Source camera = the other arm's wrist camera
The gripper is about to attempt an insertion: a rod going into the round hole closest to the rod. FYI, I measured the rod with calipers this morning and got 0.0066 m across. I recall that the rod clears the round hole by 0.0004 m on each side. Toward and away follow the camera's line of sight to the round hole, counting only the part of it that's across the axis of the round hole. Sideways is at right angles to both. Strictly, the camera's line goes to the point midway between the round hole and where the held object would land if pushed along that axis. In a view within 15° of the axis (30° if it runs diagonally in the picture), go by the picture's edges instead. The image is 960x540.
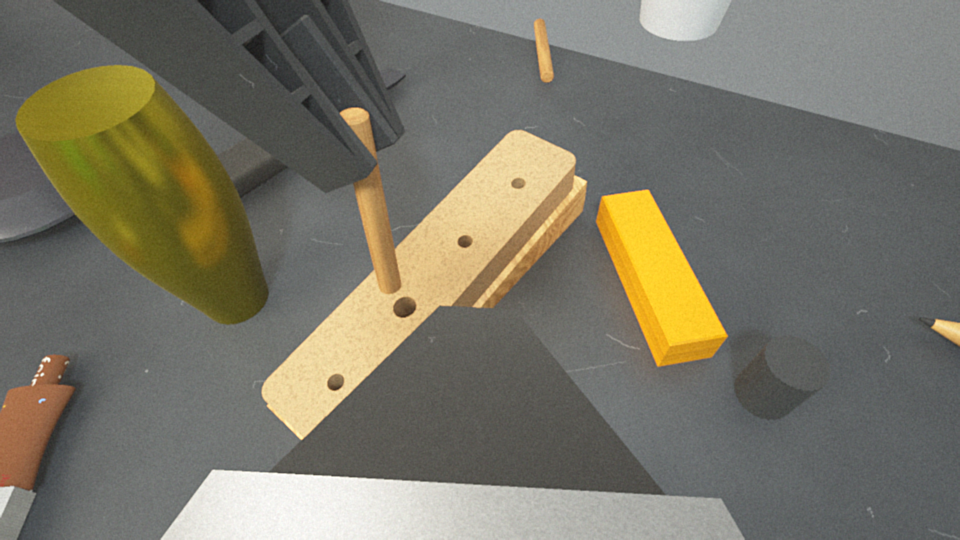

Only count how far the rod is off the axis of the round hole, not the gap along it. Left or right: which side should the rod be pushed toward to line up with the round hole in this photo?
right
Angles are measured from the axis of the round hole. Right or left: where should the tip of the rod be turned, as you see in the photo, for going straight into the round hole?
right
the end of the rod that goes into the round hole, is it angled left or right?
left
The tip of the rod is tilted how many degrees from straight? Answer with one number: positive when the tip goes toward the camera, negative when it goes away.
+8°
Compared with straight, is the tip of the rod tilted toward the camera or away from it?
The tip is tilted 8° toward the camera.
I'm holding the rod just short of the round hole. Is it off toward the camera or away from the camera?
It's off away from the camera.
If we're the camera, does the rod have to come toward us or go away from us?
toward us
